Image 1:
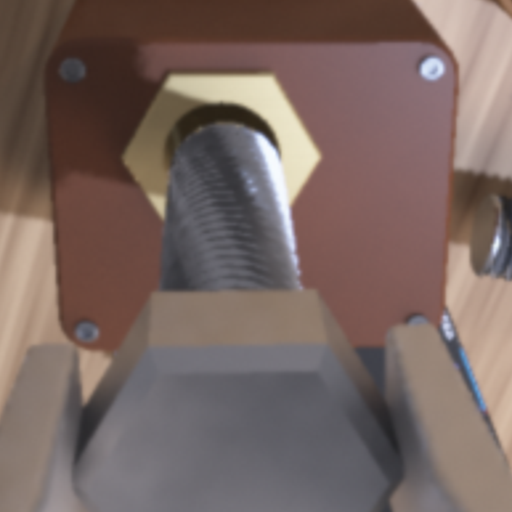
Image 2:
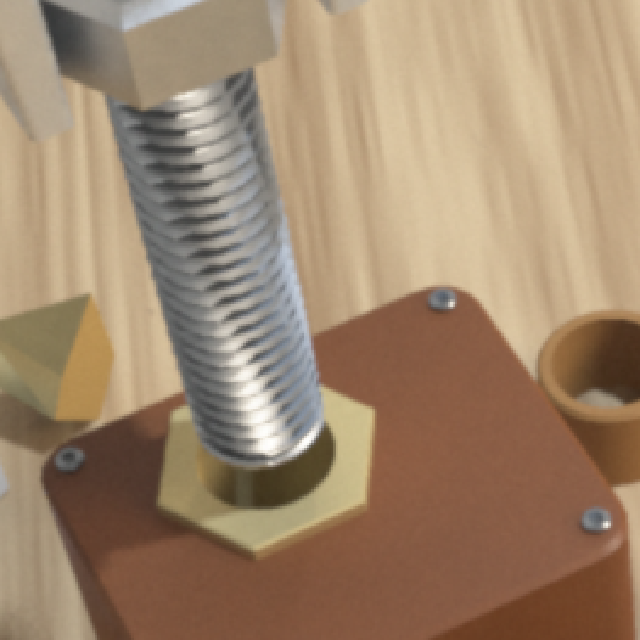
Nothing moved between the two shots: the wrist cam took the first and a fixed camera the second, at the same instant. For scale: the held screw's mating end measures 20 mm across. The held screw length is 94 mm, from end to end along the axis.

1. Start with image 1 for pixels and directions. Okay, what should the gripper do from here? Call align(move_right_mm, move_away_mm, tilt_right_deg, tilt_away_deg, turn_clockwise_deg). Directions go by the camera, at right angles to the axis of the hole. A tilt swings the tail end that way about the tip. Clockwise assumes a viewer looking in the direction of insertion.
align(-0.3, -0.2, 0, 0, 0)
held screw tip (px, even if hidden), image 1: [224, 174]
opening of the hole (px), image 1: [222, 158]
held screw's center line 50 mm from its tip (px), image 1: [230, 300]
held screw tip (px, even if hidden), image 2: [260, 420]
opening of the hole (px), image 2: [265, 454]
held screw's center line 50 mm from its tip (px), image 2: [202, 180]
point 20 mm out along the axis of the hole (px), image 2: [244, 367]
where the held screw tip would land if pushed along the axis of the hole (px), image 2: [268, 454]
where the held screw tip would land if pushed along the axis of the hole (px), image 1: [223, 159]
